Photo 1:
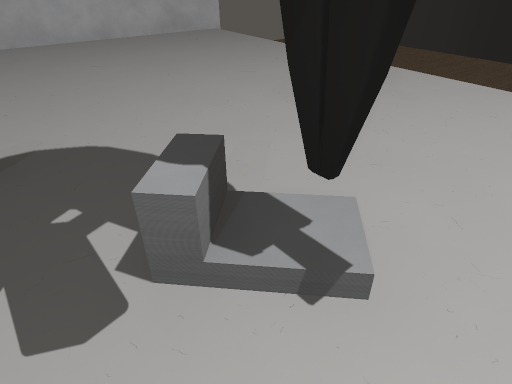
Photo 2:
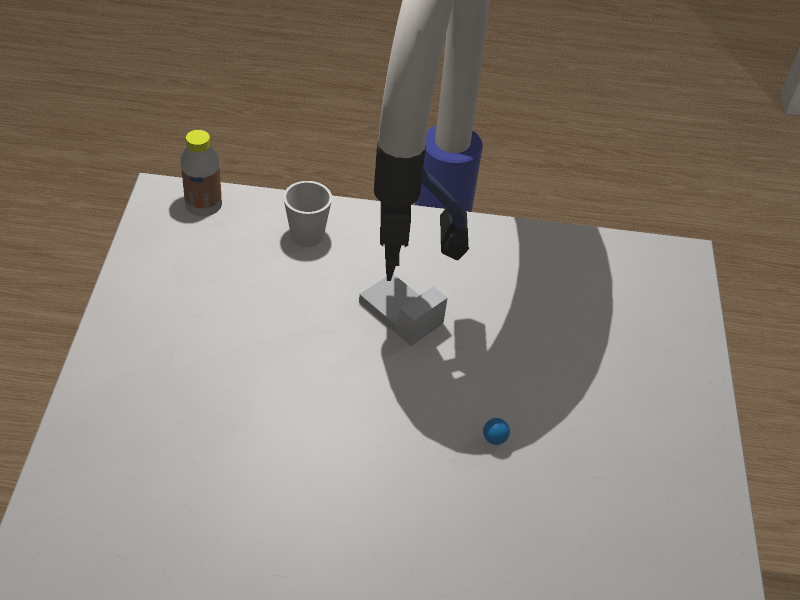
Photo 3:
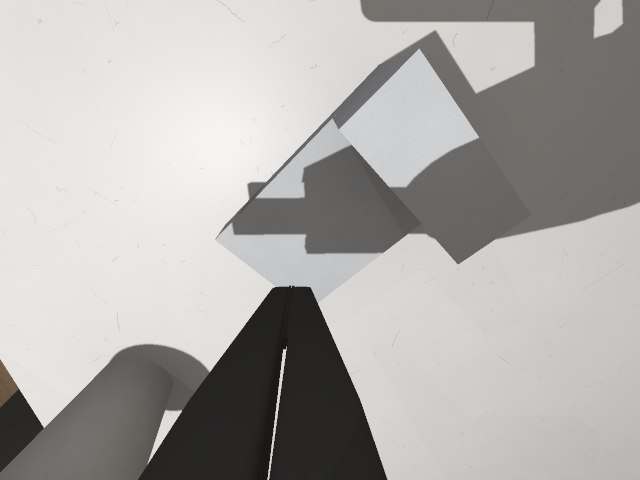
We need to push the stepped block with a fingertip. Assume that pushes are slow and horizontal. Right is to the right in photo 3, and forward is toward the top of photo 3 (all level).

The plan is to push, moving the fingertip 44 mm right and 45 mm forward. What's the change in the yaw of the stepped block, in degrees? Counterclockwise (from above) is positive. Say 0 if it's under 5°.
0

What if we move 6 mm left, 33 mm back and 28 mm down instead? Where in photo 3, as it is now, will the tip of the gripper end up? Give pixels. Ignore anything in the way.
[288, 309]

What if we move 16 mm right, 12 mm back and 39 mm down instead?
[331, 262]

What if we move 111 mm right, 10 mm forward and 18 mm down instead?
[570, 242]

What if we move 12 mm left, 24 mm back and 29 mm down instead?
[274, 293]

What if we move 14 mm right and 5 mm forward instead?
[330, 280]

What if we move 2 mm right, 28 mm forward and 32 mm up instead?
[284, 278]
